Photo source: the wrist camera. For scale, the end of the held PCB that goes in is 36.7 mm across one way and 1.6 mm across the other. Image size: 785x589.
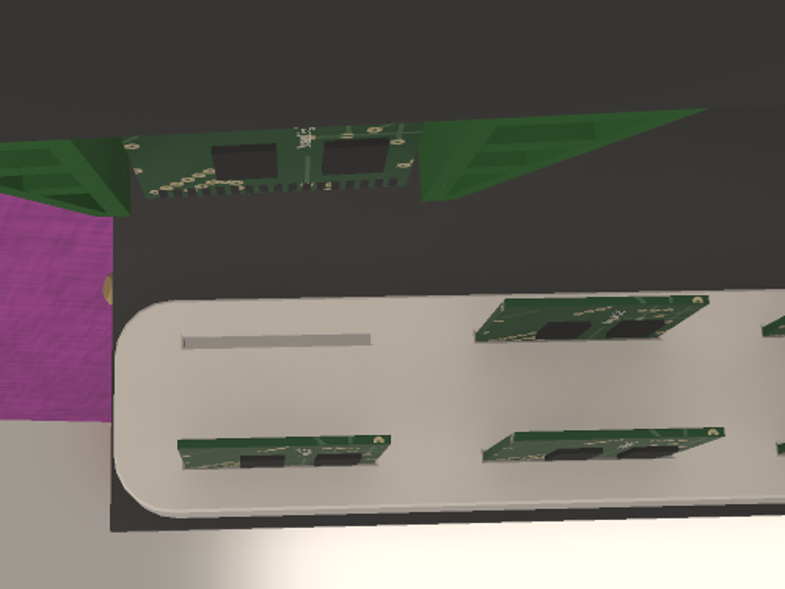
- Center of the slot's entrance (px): (277, 339)
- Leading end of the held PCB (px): (275, 187)
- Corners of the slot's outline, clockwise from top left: (183, 336), (370, 333), (371, 343), (183, 346)
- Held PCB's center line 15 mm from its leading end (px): (273, 152)
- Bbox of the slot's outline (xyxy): [183, 333, 371, 346]
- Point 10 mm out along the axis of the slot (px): (278, 328)
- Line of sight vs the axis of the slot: 12°
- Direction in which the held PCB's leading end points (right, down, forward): [0.01, 0.22, 0.98]
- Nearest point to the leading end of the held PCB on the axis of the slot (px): (288, 230)
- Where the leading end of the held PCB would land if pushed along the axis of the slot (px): (268, 308)

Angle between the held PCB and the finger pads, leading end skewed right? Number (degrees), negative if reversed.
0

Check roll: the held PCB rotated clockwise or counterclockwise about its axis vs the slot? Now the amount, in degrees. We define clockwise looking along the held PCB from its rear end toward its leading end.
1° counterclockwise

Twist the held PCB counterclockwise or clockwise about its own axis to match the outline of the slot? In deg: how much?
1° clockwise

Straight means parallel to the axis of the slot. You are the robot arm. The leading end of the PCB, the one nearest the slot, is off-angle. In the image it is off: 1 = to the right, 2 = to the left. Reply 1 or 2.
1

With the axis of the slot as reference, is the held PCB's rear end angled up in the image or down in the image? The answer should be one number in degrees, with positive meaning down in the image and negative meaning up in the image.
2

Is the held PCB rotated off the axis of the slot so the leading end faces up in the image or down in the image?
Up

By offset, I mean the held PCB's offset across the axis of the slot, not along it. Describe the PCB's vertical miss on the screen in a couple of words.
Too far up
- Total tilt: 3°
